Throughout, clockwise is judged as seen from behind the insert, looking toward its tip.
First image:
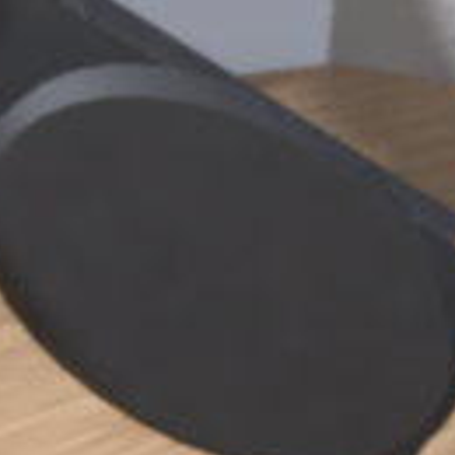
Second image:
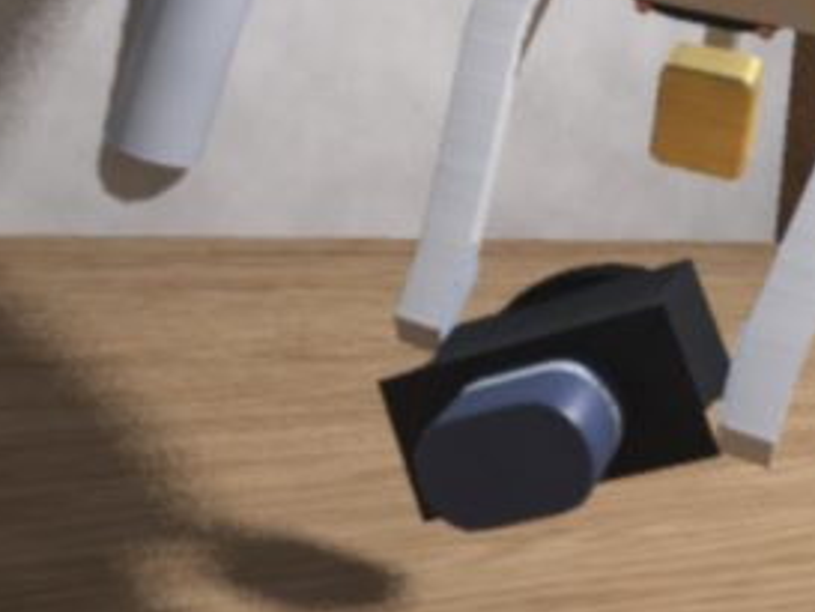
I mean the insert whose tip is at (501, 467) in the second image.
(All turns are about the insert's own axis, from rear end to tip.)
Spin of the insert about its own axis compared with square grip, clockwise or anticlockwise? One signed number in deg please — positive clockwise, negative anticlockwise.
32
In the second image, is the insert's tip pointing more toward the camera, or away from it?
Toward
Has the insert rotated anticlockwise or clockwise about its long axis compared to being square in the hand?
Clockwise
